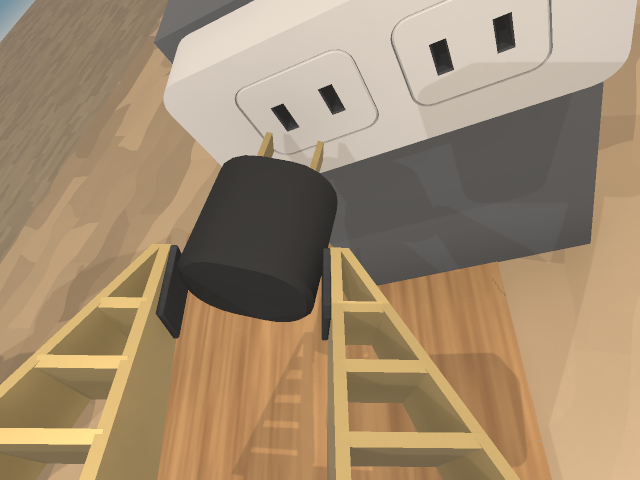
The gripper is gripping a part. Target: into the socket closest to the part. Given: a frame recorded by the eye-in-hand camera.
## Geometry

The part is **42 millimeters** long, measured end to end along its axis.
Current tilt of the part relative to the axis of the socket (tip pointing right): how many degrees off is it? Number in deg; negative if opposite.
11.8
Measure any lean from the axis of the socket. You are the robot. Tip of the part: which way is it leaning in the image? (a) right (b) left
a
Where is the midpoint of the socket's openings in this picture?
(308, 109)
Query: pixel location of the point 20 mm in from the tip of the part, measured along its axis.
(274, 207)
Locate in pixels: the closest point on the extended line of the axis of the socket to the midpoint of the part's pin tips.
(307, 126)
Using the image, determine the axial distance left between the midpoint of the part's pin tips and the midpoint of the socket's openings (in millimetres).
5.9
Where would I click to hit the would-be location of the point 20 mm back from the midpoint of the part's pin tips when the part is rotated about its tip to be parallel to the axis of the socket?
(292, 211)
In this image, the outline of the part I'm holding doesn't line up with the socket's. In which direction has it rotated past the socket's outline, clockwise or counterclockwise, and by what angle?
Clockwise, 27.6°.
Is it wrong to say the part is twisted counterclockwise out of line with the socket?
Yes
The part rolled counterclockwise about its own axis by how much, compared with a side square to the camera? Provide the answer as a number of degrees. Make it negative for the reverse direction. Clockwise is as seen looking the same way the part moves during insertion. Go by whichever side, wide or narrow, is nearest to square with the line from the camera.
14.5
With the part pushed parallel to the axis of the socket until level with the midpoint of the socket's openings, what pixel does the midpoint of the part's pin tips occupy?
(296, 128)
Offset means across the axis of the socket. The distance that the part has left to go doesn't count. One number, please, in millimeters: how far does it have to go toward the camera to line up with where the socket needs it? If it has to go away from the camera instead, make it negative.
+6.4 mm
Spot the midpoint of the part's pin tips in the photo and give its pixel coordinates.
(295, 145)
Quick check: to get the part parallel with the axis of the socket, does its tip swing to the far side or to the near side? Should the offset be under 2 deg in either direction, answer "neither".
neither
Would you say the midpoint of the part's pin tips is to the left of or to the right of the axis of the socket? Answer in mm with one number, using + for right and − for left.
-2.8
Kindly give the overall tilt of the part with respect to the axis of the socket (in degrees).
11.8
